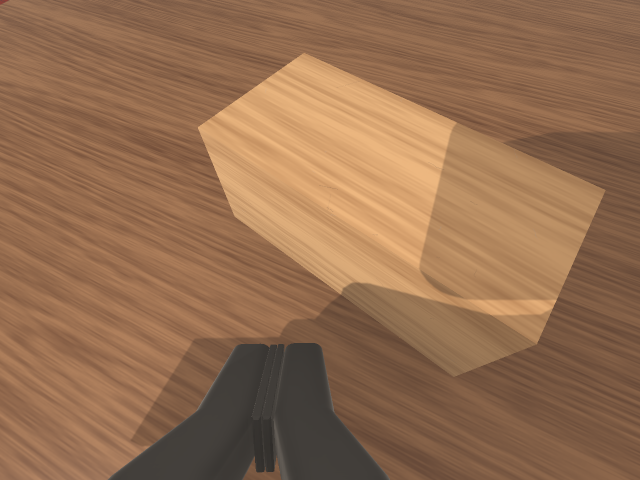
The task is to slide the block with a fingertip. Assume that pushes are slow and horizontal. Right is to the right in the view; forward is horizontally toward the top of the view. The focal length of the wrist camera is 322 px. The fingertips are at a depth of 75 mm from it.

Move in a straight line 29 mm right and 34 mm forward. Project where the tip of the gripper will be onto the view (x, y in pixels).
(387, 238)

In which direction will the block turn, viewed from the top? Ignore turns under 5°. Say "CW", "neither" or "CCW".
CCW

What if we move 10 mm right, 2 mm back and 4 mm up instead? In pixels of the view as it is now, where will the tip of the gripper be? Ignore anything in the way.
(319, 374)

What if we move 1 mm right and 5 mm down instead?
(284, 368)

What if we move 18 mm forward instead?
(283, 290)
